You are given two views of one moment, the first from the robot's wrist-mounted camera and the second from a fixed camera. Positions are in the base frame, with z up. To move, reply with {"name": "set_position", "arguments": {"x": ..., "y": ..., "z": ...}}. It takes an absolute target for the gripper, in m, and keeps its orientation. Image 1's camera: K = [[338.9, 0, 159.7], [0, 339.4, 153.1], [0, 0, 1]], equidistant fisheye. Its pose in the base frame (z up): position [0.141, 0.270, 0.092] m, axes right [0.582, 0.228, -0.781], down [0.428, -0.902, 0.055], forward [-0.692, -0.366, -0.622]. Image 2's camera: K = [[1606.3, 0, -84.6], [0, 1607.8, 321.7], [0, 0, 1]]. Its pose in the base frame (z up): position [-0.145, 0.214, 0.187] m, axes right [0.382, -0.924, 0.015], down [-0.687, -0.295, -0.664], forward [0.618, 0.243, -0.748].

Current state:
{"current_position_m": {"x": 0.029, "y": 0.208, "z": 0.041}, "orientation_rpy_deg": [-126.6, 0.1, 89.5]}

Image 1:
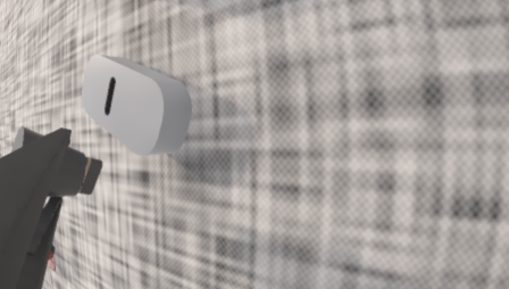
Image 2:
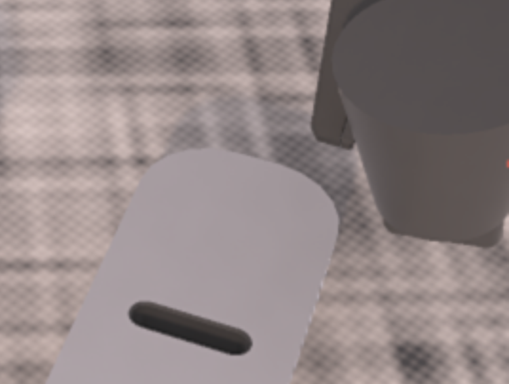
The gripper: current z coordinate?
0.041 m
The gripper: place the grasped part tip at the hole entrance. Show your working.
Now at {"x": 0.029, "y": 0.208, "z": 0.041}
Move by {"x": -0.021, "y": 0.029, "z": -0.012}
x: 0.029 - 0.021 = 0.008
y: 0.208 + 0.029 = 0.237
z: 0.041 - 0.012 = 0.029
=> {"name": "set_position", "arguments": {"x": 0.008, "y": 0.237, "z": 0.029}}
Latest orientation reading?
[-126.6, 0.1, 89.5]
